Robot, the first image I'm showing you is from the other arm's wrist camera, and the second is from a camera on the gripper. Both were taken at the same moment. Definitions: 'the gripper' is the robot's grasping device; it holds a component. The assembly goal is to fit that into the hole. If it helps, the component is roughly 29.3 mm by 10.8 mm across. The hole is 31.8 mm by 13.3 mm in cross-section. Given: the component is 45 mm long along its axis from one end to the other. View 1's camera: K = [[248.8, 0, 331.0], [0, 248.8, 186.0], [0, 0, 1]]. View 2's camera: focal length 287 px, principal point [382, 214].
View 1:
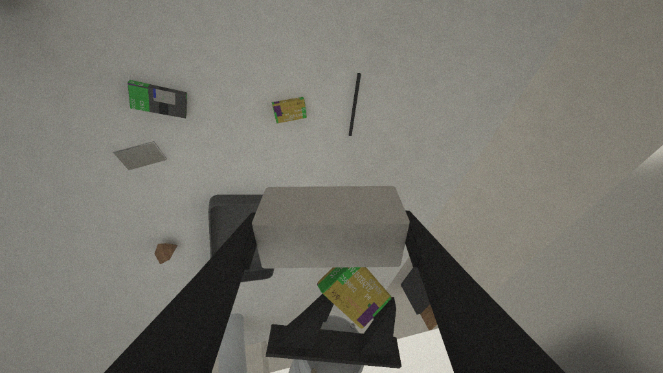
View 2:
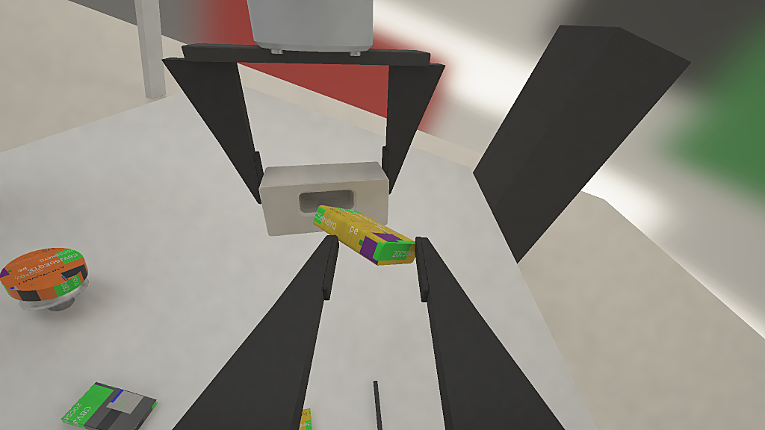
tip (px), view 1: [336, 270]
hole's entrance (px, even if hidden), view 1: [330, 249]
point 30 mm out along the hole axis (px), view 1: [330, 283]
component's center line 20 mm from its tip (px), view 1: [353, 288]
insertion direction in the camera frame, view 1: [-0.01, -0.85, -0.53]
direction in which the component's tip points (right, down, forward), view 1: [-0.56, -0.71, -0.43]
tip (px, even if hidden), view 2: [336, 217]
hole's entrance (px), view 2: [327, 202]
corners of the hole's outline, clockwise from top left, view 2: [297, 194], [353, 190], [354, 210], [300, 214]
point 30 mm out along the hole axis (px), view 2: [330, 230]
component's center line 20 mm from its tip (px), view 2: [361, 231]
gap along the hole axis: 17.9 mm
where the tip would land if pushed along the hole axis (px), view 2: [333, 201]
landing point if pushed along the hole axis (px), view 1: [336, 249]
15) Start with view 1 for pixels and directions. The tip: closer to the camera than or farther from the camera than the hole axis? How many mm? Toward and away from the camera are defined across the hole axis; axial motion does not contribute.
0.1 mm closer
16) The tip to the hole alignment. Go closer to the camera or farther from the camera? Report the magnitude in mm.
0.1 mm farther
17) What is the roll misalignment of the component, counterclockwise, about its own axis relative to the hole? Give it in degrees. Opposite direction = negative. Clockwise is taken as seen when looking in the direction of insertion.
-28
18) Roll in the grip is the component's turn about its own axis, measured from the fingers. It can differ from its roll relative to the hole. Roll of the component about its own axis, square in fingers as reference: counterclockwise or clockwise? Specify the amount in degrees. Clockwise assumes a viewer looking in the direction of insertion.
27° clockwise
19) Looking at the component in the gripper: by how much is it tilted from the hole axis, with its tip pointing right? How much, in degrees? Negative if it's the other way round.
-33
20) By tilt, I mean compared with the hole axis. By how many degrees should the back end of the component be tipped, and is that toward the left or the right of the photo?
33°, toward the left.
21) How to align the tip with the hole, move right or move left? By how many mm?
3.9 mm left
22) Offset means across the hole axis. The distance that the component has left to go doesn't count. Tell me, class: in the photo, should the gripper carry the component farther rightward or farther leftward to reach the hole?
It should carry it farther leftward.
